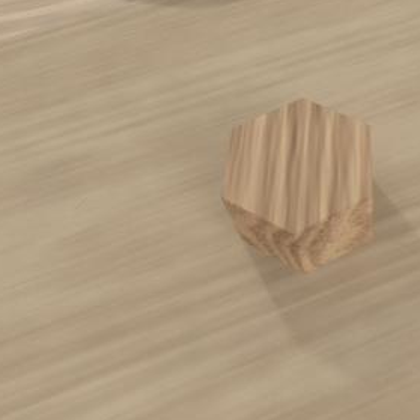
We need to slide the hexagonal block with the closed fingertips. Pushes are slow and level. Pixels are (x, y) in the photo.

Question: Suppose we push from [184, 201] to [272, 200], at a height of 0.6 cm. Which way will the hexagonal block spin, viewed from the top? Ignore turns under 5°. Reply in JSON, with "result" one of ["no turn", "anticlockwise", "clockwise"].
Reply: {"result": "no turn"}
